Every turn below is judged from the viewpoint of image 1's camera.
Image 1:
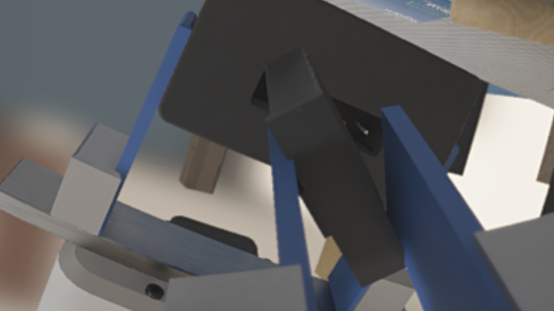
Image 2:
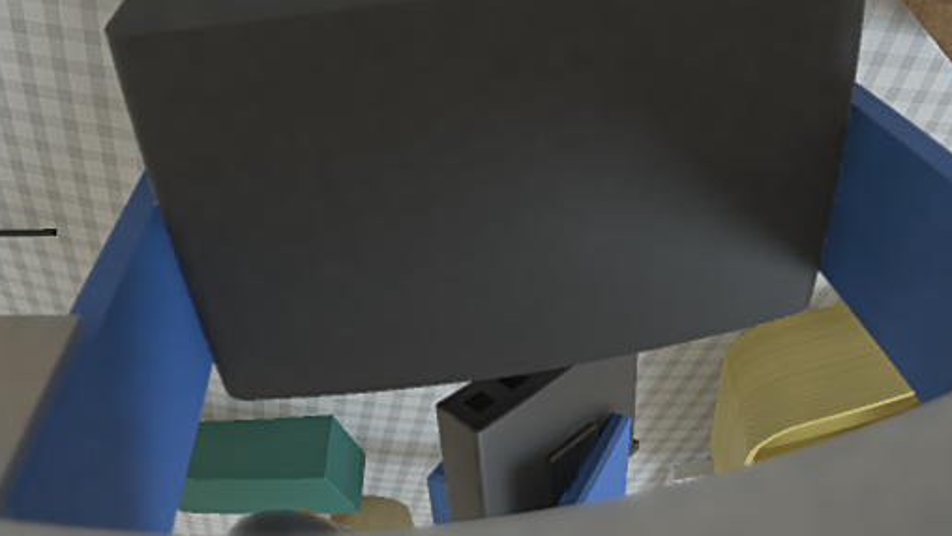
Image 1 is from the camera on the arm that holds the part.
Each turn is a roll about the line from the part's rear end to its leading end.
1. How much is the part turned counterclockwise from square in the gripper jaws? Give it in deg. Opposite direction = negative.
20

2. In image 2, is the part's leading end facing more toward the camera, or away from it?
Toward

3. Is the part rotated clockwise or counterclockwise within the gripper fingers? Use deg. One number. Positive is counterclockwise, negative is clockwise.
20
